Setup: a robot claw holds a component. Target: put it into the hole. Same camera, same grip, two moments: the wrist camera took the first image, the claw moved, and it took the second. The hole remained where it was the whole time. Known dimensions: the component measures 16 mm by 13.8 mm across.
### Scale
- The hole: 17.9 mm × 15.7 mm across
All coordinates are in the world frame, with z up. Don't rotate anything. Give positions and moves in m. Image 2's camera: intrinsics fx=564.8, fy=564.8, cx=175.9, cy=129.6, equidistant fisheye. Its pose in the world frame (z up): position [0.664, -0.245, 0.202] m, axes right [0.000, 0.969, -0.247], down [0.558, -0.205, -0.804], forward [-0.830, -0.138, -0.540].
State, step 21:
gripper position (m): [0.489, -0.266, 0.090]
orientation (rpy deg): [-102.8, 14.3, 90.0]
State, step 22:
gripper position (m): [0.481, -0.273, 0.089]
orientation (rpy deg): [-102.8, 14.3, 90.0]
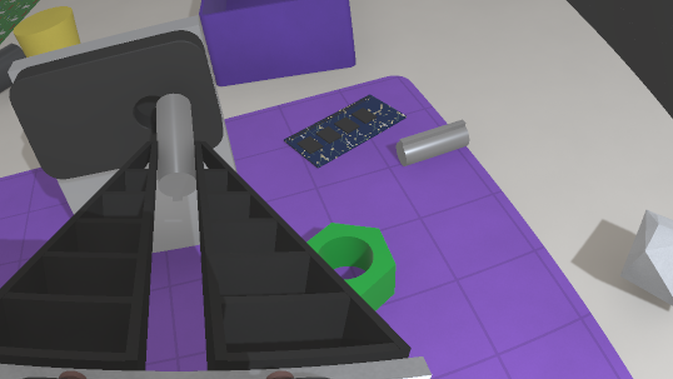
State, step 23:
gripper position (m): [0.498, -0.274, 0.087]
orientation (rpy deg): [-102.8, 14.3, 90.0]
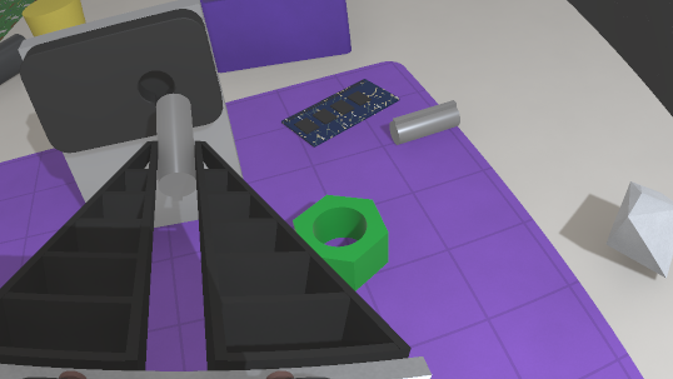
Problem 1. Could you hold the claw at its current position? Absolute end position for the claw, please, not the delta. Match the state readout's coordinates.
[0.498, -0.274, 0.087]
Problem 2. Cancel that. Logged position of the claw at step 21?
[0.489, -0.266, 0.090]
